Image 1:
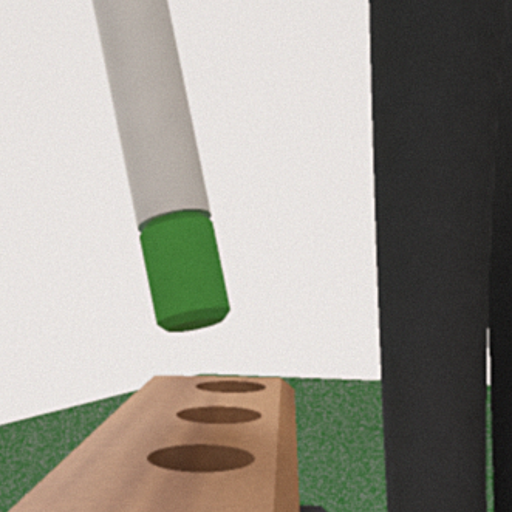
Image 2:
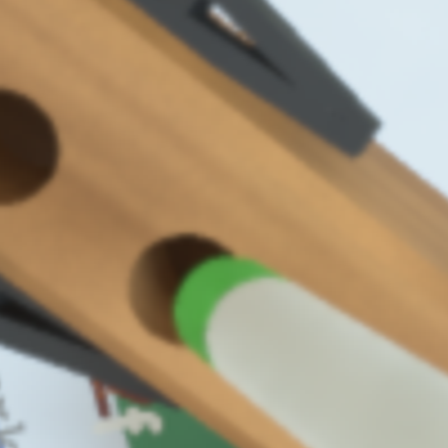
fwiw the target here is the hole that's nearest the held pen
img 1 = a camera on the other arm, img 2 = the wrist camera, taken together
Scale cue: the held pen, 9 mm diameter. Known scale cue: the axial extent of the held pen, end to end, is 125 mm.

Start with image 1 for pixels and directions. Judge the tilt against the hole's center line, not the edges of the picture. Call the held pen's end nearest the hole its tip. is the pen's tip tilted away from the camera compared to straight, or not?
no

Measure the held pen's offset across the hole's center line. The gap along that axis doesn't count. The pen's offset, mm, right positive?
-3 mm

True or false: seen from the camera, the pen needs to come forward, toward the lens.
True

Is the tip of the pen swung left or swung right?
It's swung right.
